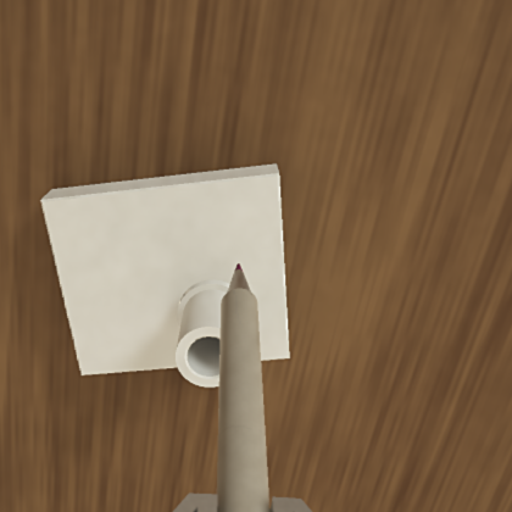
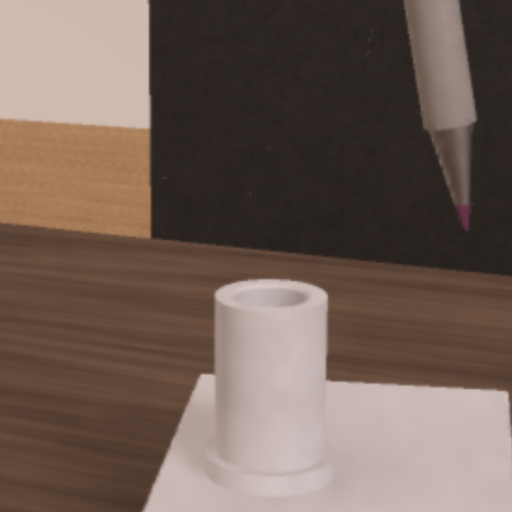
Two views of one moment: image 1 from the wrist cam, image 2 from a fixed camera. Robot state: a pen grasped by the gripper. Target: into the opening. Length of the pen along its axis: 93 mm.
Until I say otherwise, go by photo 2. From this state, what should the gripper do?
Tilt the pen's rear end 10 degrees right, pivoting on its leading end. Shift the pen 33 mm left and 13 mm farther from the camera. Then slide it straight in.
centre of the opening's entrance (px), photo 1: (209, 357)
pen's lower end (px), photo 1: (238, 264)
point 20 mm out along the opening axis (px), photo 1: (206, 390)
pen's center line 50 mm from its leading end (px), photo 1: (240, 393)
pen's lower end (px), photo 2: (466, 230)
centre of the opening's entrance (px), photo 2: (270, 295)
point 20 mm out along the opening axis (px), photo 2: (272, 189)
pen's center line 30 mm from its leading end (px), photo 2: (439, 55)
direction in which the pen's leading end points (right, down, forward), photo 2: [0.21, 0.95, 0.21]
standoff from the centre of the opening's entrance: 17 mm
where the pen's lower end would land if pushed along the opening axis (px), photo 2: (462, 323)
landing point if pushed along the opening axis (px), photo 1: (238, 245)
